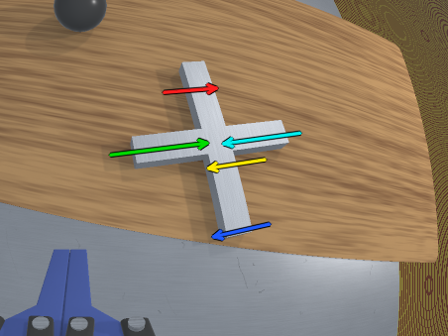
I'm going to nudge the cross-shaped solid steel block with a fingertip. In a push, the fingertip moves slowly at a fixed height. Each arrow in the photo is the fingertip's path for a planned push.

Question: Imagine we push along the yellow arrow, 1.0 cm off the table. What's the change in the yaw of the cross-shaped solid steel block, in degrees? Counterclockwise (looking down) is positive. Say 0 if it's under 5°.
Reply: -20
